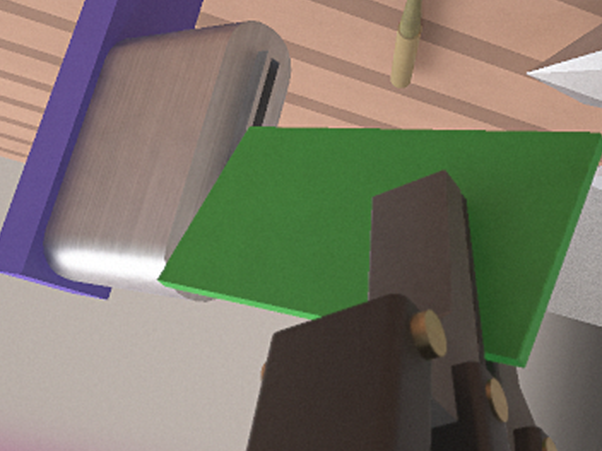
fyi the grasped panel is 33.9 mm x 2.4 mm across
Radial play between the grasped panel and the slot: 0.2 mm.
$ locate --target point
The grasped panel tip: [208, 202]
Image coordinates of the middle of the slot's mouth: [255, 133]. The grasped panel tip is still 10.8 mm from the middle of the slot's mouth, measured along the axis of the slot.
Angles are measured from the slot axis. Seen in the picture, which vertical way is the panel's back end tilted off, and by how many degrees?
Down, 2°
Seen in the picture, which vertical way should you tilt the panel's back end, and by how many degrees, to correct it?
Up, 2°
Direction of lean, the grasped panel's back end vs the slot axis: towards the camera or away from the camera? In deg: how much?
Towards, 2°
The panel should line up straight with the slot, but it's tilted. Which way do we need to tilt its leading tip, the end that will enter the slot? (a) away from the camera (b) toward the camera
b
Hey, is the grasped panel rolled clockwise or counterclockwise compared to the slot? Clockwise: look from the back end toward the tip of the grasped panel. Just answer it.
Clockwise
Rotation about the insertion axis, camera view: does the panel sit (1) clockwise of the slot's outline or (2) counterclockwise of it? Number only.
1
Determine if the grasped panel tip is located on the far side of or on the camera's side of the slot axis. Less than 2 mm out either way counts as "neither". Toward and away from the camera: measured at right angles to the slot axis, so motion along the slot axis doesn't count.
Camera's side
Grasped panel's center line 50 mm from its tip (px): [428, 227]
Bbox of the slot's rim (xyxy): [228, 57, 279, 212]
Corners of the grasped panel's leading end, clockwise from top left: [248, 126], [255, 133], [164, 286], [155, 279]
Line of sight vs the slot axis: 44°
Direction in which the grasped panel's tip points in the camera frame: [-0.75, -0.02, 0.66]
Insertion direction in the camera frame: [-0.77, 0.01, 0.63]
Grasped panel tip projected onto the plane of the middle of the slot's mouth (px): [170, 200]
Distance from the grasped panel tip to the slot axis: 25.7 mm
